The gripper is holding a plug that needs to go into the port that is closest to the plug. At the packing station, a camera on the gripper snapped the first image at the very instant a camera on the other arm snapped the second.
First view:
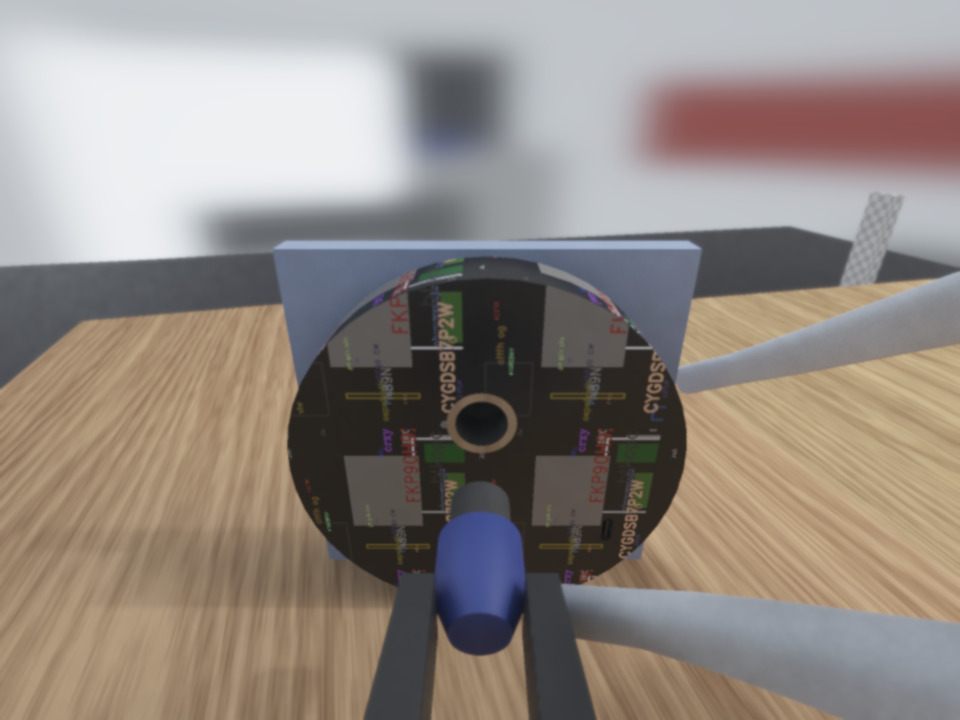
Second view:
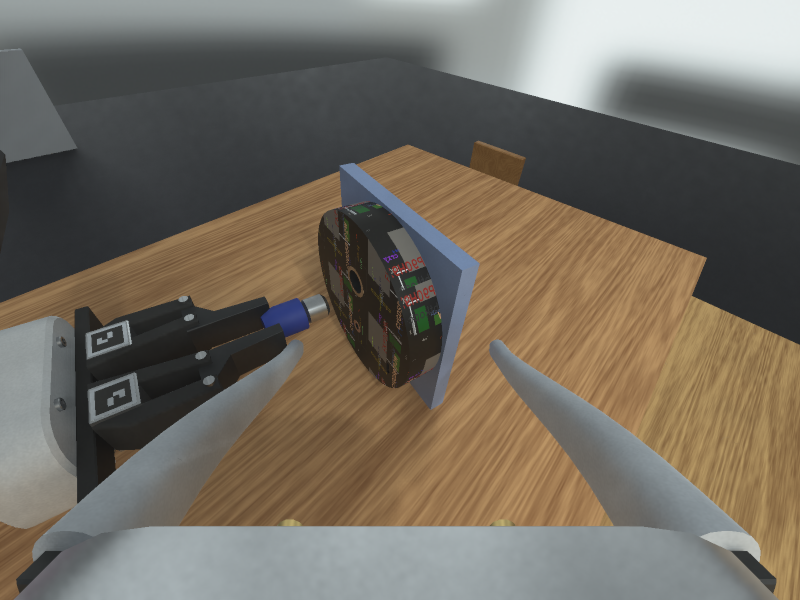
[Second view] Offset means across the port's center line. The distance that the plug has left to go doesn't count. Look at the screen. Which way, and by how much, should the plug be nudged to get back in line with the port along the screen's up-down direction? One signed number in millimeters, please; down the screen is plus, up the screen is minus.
-6.0 mm
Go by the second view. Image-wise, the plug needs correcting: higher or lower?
Higher
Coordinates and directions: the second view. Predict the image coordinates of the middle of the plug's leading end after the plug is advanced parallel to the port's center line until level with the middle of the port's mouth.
(355,293)
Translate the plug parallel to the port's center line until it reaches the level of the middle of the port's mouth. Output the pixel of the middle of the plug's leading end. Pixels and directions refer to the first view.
(480,451)
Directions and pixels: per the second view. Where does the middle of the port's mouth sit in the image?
(355,281)
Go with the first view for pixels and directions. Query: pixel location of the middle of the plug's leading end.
(480,498)
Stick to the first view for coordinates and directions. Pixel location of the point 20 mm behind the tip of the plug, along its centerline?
(480,566)
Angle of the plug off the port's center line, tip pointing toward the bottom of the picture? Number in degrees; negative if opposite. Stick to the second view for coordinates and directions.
0
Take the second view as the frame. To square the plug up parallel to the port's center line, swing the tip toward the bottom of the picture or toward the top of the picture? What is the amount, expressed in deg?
0 deg
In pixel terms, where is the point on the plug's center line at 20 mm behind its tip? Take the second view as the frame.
(291,317)
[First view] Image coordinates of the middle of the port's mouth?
(481,424)
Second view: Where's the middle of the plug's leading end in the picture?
(326,304)
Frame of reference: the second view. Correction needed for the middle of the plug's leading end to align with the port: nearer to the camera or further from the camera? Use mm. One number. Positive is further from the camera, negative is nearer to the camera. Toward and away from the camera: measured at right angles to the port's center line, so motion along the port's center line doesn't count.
-6.7
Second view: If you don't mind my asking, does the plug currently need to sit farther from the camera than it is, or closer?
closer
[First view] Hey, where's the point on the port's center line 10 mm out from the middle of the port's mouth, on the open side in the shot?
(481,446)
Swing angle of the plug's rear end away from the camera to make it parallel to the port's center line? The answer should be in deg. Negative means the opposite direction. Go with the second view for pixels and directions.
0
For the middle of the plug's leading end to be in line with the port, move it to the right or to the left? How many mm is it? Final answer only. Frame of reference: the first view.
0.5 mm right
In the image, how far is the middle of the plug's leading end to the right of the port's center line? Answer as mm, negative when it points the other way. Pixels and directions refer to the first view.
-0.5
